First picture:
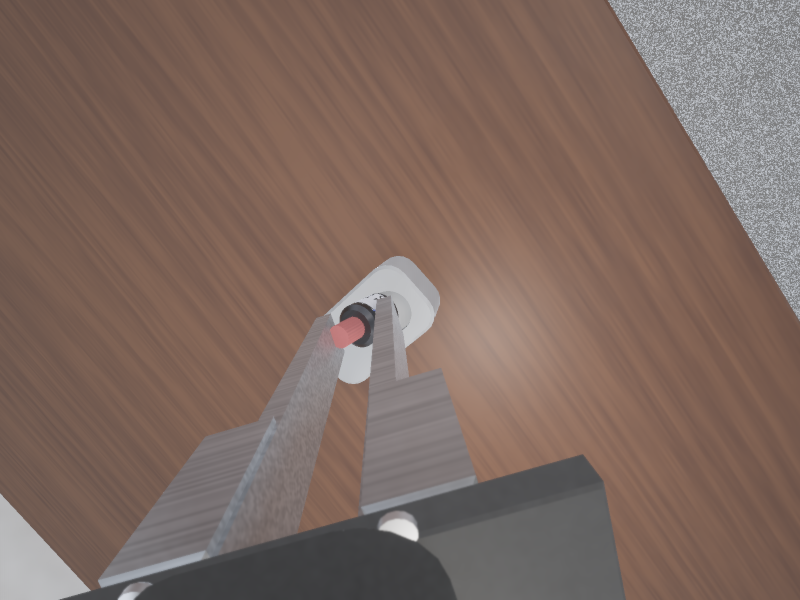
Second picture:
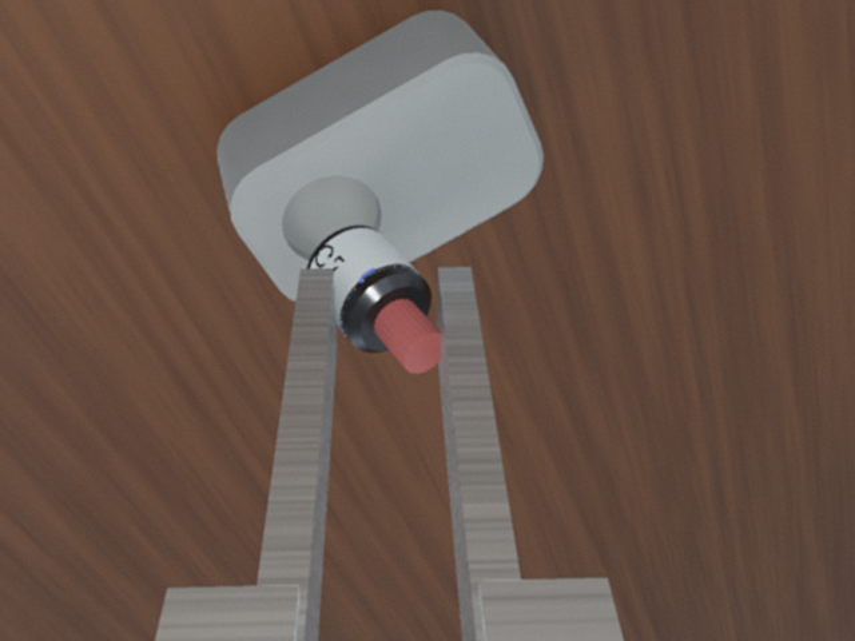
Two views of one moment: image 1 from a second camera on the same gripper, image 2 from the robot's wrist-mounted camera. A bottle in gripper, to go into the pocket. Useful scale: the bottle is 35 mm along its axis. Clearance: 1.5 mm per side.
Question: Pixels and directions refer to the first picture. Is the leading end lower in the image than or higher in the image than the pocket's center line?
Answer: Higher

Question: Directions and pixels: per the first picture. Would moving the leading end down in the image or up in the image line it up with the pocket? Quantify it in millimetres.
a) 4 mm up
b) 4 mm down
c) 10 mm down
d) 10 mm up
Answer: b

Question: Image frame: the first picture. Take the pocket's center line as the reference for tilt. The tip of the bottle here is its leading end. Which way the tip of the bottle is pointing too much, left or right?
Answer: It points too much to the right.

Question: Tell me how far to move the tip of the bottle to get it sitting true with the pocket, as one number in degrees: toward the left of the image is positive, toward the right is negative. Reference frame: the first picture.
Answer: 16°

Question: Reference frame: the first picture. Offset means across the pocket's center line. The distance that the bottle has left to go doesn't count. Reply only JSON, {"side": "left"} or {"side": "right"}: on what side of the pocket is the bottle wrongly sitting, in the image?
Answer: {"side": "left"}

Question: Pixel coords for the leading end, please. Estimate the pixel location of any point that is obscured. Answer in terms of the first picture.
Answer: x=382, y=312

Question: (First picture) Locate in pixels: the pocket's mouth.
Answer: x=389, y=312

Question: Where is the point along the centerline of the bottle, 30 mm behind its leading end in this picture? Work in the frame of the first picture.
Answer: x=346, y=332

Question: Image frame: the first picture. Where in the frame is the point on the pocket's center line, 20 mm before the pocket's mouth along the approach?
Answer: x=379, y=325

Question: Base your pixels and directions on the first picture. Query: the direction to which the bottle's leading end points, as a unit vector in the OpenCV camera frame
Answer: [0.47, -0.26, 0.84]

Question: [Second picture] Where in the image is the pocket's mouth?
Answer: x=332, y=221

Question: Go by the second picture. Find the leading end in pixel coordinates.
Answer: x=342, y=259

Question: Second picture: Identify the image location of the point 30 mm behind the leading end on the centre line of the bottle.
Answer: x=411, y=337

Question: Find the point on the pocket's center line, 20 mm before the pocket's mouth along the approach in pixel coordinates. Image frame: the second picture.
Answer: x=350, y=267

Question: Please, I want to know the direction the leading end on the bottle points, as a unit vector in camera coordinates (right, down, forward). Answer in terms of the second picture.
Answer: [-0.52, -0.56, 0.64]

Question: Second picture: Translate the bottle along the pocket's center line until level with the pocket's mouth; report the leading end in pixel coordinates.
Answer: x=333, y=235

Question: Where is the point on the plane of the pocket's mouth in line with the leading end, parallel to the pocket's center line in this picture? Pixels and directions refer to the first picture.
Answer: x=387, y=305

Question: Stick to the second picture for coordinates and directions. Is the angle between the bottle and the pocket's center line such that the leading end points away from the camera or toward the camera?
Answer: Toward

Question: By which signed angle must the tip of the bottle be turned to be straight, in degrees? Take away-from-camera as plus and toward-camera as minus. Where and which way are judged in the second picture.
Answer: +8°
